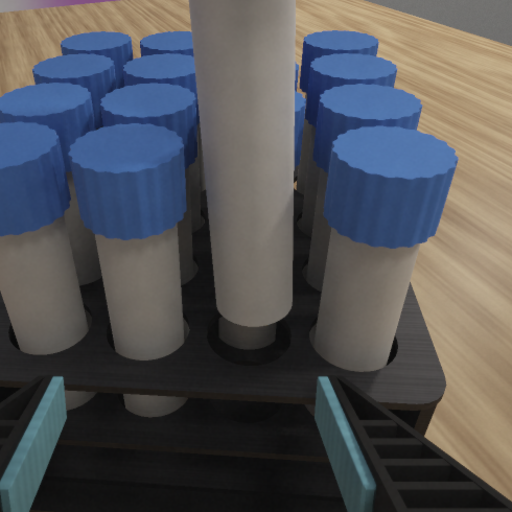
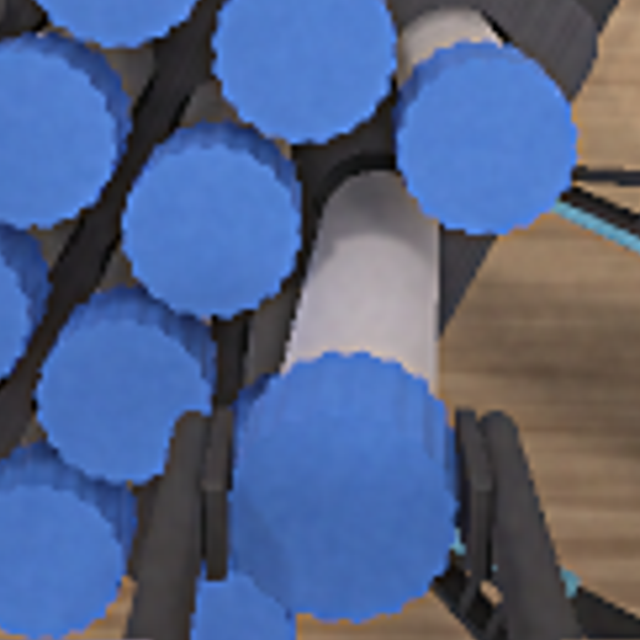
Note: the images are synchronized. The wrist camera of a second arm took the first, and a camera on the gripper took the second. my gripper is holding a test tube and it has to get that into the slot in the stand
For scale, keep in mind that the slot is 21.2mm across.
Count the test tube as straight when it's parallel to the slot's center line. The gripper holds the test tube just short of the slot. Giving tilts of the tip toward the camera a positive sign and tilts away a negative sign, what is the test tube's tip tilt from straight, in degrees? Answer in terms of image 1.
+2.9°

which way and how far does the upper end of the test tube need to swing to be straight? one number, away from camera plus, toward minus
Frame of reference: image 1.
-2.9°

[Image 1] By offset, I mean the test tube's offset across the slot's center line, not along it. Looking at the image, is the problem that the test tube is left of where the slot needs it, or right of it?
It's right of it.

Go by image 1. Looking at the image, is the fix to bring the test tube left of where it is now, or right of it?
The fix is to bring it left.

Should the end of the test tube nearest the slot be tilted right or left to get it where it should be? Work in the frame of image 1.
left
